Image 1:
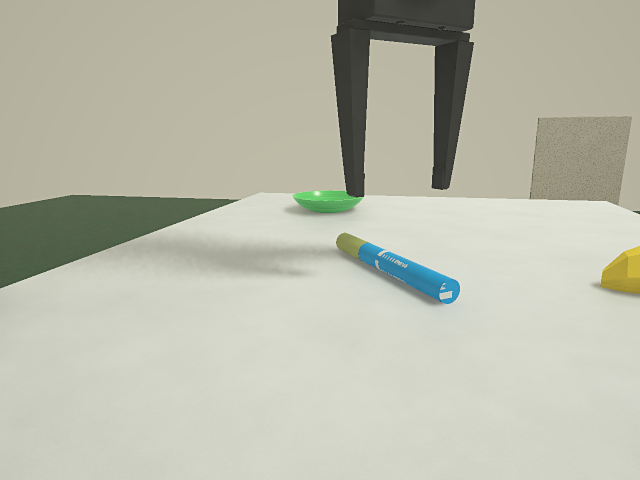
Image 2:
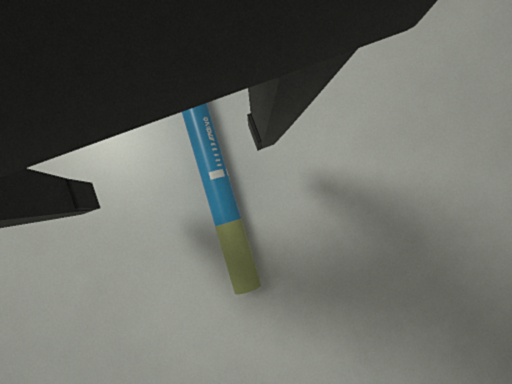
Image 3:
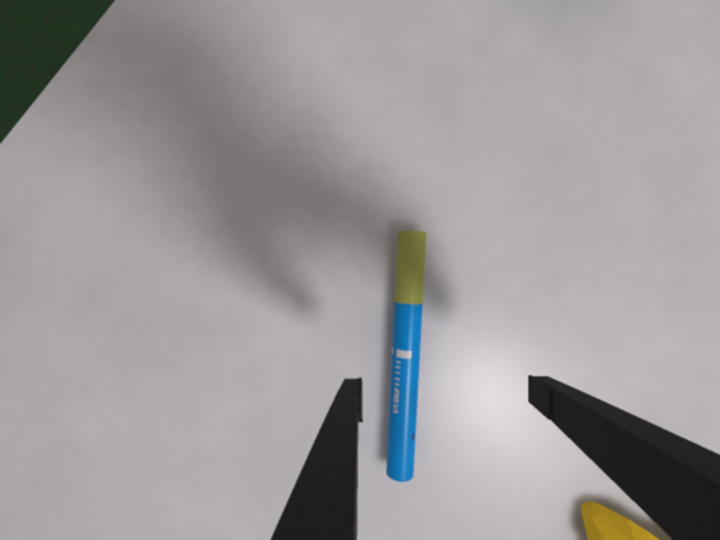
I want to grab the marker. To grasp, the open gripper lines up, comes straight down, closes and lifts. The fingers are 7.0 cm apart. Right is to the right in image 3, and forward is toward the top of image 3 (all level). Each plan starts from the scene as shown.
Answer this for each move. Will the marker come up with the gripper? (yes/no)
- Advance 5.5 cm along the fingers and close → yes
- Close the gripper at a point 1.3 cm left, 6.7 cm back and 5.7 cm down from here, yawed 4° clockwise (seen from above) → yes
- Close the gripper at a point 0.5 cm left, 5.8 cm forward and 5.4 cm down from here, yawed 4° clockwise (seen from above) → yes
